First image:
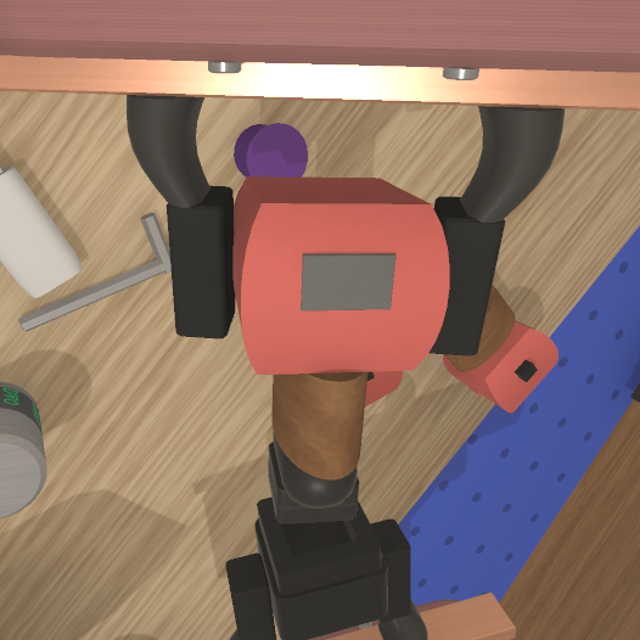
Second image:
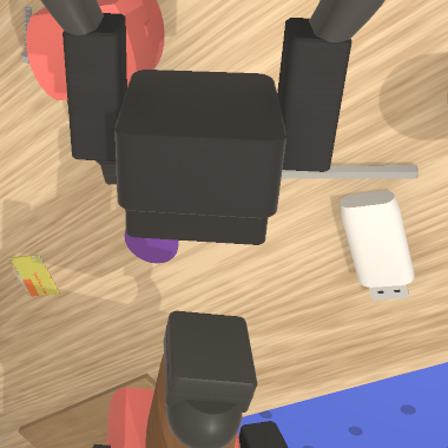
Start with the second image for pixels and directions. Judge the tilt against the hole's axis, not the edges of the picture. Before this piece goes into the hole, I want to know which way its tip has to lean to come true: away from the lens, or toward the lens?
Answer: Away from the lens

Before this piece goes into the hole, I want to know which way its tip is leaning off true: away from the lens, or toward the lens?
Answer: Toward the lens

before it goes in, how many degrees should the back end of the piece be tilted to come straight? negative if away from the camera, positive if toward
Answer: +2.4°

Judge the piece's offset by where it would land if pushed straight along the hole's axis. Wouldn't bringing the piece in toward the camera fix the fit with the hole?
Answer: No

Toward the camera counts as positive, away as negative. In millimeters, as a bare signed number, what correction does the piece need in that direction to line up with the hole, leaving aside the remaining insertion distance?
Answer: -16.7

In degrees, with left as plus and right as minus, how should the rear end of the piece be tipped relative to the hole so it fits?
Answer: -8.1°

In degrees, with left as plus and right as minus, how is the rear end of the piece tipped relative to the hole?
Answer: +8.1°

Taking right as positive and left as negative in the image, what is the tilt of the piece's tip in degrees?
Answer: 8.1°

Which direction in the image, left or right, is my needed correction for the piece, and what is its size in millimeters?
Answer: Left, 5.0 mm
